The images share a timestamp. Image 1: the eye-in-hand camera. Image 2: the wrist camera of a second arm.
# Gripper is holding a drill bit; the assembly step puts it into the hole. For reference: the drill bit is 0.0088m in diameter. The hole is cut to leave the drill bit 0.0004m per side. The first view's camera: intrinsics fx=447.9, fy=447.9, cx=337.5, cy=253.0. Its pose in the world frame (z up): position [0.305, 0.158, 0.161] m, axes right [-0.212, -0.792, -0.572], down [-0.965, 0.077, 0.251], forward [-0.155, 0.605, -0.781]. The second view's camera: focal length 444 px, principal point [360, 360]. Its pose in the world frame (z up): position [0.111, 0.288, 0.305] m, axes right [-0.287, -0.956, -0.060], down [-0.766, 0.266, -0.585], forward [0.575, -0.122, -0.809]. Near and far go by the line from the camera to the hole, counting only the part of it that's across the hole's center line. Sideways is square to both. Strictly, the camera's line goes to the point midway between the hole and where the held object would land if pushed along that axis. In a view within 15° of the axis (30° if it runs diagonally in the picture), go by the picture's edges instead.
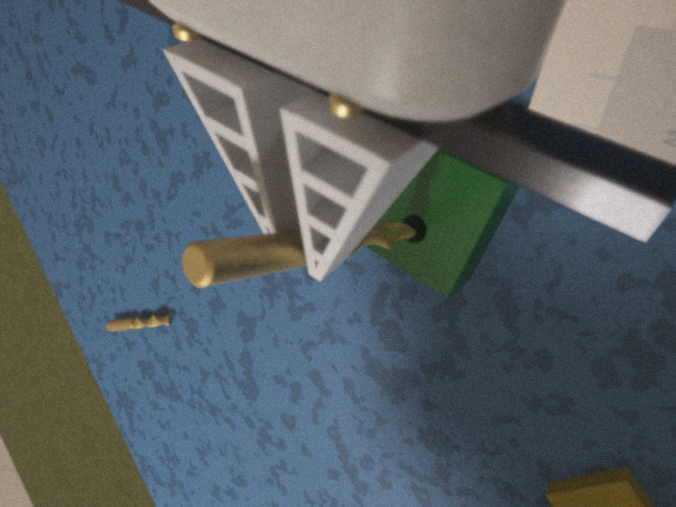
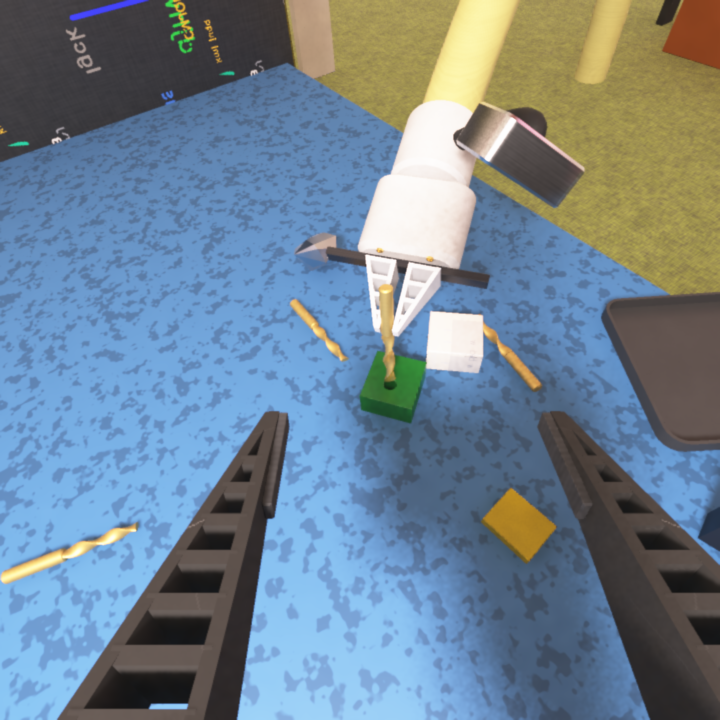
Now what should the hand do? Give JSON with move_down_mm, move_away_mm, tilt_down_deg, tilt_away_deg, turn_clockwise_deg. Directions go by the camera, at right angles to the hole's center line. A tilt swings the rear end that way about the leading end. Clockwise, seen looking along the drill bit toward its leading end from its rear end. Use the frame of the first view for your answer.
{"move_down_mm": 0.1, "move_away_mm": -0.1, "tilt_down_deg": 8, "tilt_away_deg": 4, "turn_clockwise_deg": 0}
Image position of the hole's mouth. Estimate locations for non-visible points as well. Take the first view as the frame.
[413, 228]
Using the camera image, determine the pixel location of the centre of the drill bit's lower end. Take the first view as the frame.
[404, 232]
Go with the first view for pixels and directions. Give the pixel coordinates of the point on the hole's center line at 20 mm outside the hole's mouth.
[384, 242]
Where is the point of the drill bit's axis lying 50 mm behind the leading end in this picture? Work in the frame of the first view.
[310, 246]
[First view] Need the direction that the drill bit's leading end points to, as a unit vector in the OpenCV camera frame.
[0.58, -0.11, 0.81]
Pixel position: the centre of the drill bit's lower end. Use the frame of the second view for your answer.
[389, 379]
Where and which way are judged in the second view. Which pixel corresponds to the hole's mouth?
[390, 384]
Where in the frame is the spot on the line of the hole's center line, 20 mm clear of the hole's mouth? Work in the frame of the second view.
[389, 369]
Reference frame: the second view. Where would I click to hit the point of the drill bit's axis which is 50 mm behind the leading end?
[387, 329]
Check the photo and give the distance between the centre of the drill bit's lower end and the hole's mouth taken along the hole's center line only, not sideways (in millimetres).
6.5 mm
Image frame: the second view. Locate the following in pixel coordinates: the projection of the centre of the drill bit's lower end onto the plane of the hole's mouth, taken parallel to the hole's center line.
[389, 384]
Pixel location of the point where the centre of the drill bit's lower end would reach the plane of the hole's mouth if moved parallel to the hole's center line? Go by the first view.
[412, 228]
